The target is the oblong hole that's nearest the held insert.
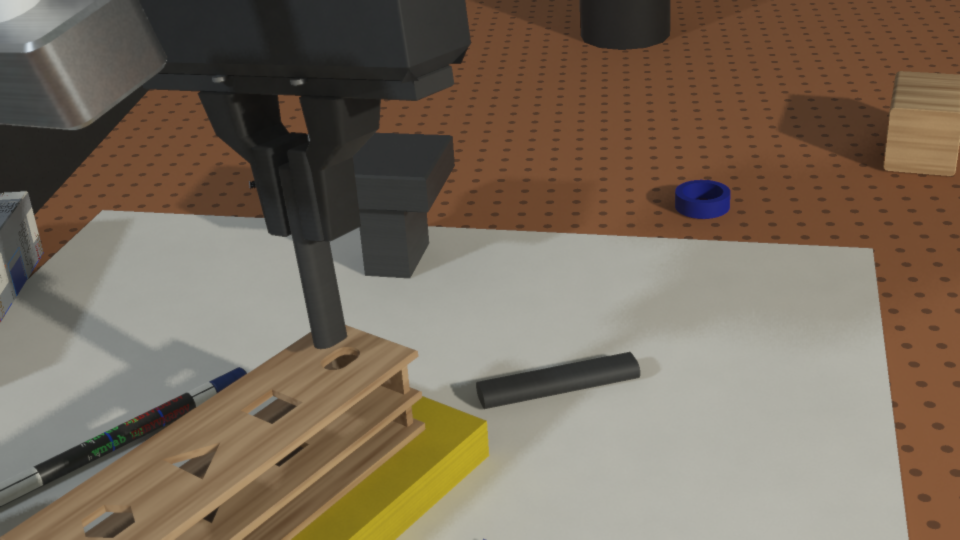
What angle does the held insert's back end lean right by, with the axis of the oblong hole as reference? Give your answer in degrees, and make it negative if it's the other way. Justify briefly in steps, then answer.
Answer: Tip at (330, 341)
30 mm back along its center line: (314, 255)
If it were straight, that would be at (319, 260)
The difference has a component of 5.1 px left
At about 3.18 px/mm, that's 5.1 / 3.18 = 1.6 mm
Its back end leans asin(1.6 / 30) = 3° that way, so its tip points right
Answer: -3
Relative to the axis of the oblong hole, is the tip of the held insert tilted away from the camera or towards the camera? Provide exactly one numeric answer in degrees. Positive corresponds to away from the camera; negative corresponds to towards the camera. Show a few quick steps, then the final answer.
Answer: If it were straight, the held insert would be seen about 59° from end-on
It's seen about 67° from end-on
Its back end leans 67 - 59 = 8° away from the camera, so its tip points towards the camera
Answer: -8
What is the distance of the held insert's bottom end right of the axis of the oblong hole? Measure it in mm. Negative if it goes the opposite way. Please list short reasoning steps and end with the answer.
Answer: Tip at (330, 341), oblong hole at (340, 358)
Gap along the axis ≈ 6.0 mm
Pushed straight in, it lands at (332, 356)
Its miss has a component of 7.3 px left
Scale that way ≈ 3.06 px/mm
Offset = 7.3 / 3.06 = 2.4 mm
Answer: -2.4
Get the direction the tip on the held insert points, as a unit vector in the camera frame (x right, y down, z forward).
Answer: [0.14, 0.93, 0.35]
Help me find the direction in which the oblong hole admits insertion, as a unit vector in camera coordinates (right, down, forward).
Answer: [0.06, 0.88, 0.48]
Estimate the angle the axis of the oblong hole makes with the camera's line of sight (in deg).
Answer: 58
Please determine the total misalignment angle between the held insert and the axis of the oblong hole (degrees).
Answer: 9
